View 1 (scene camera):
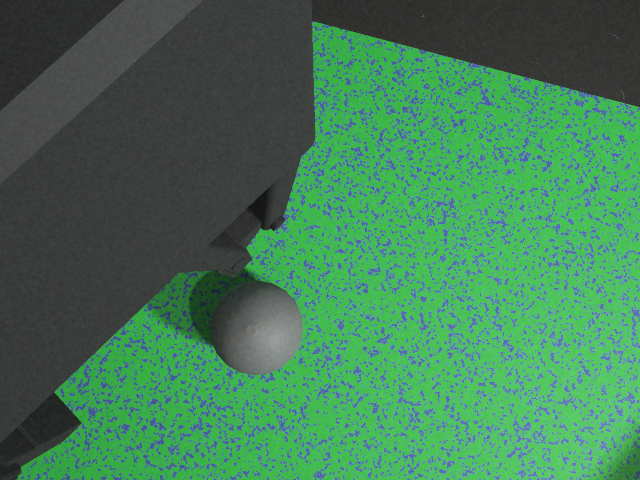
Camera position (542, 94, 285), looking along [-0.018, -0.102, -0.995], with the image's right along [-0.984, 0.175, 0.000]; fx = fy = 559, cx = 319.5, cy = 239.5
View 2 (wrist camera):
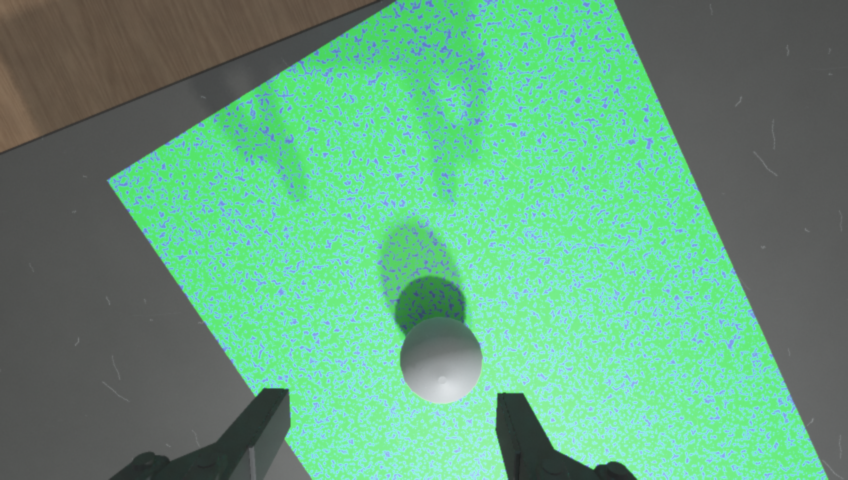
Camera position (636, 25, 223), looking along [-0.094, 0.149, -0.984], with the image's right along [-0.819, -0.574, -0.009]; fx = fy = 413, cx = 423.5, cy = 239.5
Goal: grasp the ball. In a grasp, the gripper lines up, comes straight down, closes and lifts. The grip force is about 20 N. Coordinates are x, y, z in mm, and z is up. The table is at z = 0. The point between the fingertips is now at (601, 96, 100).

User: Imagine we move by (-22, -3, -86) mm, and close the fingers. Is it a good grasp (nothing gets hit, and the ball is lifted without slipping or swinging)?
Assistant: Yes

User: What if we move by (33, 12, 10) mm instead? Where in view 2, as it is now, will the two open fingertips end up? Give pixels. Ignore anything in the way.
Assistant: (164, 398) and (387, 402)
